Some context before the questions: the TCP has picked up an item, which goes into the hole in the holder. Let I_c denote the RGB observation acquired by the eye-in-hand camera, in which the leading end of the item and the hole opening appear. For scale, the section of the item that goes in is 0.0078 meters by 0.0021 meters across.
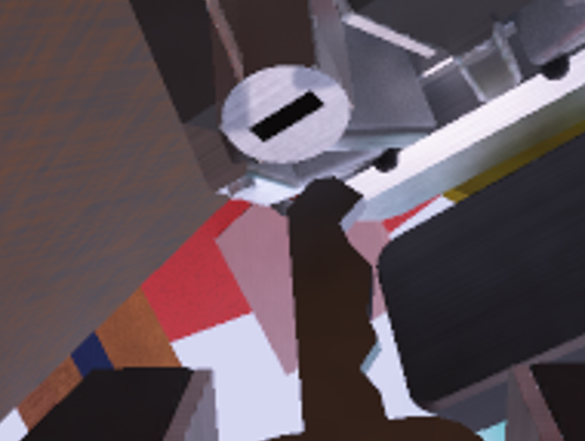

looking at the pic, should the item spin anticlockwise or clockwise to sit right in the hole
anticlockwise
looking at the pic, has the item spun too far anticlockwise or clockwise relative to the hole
clockwise
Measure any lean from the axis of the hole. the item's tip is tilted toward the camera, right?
yes
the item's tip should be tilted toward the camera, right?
no
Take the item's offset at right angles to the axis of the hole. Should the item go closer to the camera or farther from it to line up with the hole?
Farther
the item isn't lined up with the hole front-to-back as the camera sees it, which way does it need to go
back, away from the camera
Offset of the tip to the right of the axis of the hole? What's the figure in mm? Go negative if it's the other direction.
3
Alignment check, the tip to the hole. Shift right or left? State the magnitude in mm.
left, 3 mm
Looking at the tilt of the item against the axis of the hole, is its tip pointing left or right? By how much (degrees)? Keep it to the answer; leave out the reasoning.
right, 1°
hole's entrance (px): (286, 116)
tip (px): (324, 184)
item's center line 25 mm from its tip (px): (346, 407)
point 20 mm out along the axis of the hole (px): (303, 267)
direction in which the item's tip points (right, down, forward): [-0.08, -0.91, 0.41]
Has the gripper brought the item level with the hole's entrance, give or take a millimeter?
no
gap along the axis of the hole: 12 mm
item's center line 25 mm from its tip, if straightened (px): (353, 402)
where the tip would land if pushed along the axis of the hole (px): (313, 99)
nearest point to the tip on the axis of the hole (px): (295, 201)
